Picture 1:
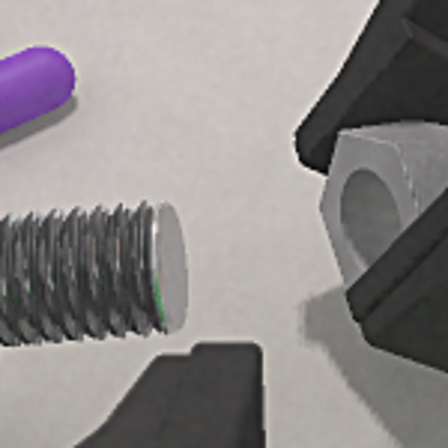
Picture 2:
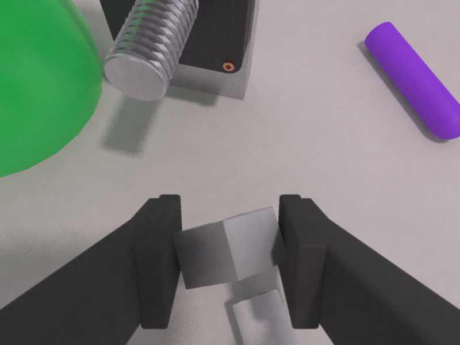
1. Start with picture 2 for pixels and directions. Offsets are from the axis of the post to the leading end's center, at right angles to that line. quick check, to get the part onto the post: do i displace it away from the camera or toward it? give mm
toward the camera, 18 mm
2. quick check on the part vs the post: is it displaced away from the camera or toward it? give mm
away from the camera, 18 mm
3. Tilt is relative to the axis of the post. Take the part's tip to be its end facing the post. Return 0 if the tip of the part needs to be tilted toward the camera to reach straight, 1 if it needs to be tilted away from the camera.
1
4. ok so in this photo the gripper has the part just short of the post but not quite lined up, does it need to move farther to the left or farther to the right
farther to the left
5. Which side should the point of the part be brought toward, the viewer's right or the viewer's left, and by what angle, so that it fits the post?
The viewer's right, 32°
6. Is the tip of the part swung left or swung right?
It's swung left.
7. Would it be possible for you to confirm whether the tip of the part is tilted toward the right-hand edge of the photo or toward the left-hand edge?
It is tilted toward the left-hand edge.
